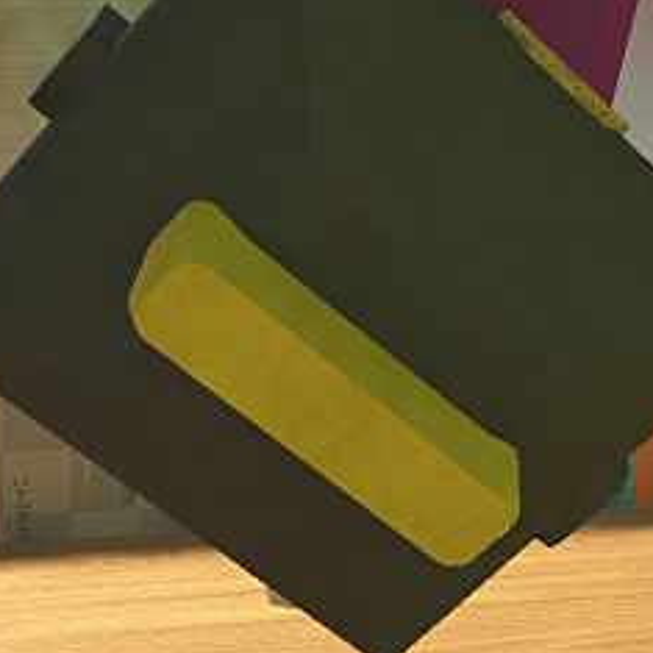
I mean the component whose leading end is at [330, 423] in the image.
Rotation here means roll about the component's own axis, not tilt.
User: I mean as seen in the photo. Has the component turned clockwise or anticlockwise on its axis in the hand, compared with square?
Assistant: clockwise

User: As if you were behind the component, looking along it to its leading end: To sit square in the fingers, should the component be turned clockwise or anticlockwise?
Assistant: clockwise

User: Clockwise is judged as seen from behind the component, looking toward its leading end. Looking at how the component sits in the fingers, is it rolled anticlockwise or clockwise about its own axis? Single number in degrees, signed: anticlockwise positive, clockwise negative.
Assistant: 32

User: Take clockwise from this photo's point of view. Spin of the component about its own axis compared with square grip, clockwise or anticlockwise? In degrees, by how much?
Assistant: clockwise, 32°
